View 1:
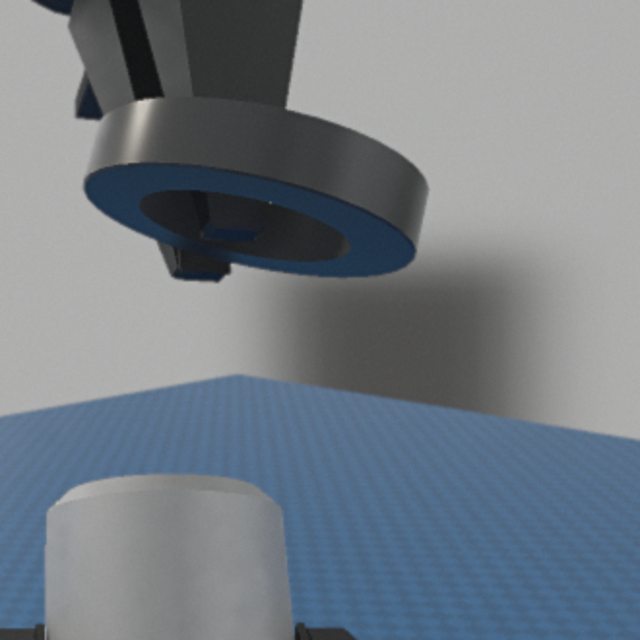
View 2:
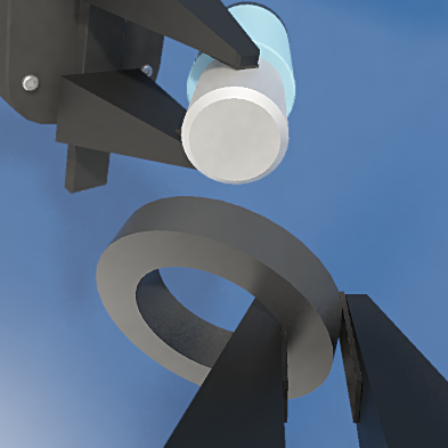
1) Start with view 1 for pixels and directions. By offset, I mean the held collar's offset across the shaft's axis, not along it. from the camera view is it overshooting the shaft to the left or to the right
to the right
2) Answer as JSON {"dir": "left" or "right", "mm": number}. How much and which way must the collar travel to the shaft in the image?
{"dir": "left", "mm": 11}
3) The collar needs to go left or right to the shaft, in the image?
Left
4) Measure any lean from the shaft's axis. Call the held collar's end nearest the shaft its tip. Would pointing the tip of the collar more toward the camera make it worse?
No
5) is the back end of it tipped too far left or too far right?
right
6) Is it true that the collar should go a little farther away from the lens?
No
